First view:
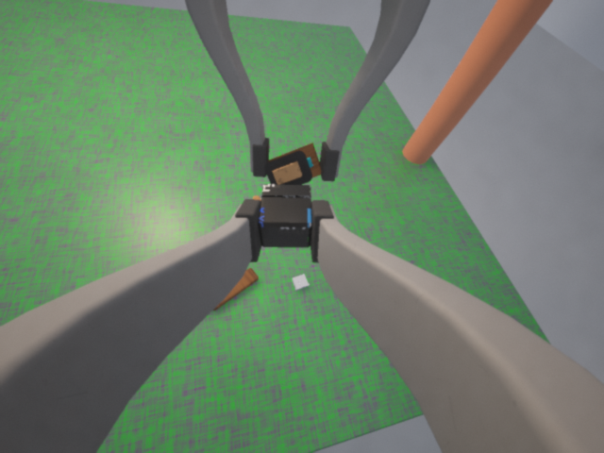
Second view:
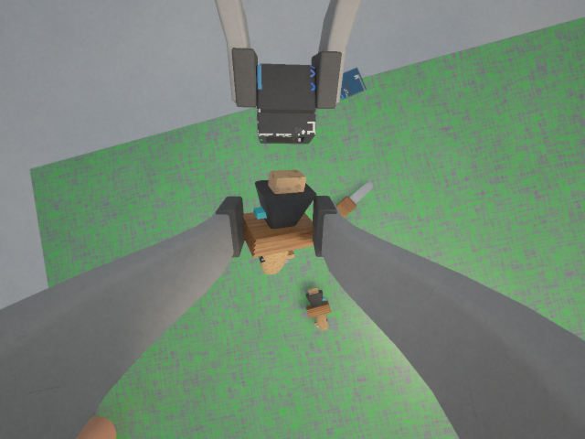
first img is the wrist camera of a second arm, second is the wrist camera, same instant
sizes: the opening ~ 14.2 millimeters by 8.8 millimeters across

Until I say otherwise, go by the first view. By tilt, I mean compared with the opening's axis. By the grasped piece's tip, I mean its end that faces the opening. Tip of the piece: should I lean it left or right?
Right.
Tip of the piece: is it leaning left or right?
Left.
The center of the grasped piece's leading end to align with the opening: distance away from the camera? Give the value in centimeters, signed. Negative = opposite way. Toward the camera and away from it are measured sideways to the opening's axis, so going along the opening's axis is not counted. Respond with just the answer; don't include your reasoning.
0.32
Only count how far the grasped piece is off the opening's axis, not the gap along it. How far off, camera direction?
3.2 mm too close to the camera.
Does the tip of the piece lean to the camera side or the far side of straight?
It leans to the camera side, by 27°.
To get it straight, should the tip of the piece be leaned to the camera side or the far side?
Lean it 27° to the far side.
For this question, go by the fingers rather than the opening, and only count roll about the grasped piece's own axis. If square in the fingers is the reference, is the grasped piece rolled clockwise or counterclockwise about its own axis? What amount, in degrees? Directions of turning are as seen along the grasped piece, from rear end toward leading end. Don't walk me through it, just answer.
clockwise, 25°
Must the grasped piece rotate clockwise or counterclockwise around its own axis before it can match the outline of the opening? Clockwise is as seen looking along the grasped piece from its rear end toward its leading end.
counterclockwise
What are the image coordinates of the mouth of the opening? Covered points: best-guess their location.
(287, 197)
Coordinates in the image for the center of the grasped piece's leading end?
(286, 174)
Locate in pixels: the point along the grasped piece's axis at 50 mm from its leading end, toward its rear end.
(298, 162)
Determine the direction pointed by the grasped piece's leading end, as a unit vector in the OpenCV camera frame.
[-0.13, 0.37, -0.92]
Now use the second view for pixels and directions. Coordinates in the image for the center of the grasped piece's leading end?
(288, 173)
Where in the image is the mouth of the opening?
(285, 139)
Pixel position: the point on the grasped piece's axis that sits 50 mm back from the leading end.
(272, 265)
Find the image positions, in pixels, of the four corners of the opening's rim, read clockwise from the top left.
(267, 137), (305, 137), (302, 142), (267, 142)
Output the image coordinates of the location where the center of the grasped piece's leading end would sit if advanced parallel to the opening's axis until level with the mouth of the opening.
(288, 138)
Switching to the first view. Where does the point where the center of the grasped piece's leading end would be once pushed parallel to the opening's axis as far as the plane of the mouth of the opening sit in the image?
(285, 192)
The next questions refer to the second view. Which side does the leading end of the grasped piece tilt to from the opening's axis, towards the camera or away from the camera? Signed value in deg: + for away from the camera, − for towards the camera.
-27
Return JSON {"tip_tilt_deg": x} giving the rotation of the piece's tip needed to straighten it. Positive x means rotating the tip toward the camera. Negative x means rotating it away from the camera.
{"tip_tilt_deg": -27}
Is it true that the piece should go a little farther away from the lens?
Yes
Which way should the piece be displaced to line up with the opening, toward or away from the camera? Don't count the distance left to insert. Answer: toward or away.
away
